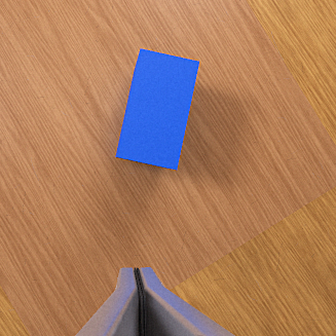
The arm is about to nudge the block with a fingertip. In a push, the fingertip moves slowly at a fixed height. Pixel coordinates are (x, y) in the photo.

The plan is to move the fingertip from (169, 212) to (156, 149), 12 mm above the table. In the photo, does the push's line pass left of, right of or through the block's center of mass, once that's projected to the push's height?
Through it

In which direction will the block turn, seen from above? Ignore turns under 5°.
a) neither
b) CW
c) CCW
a
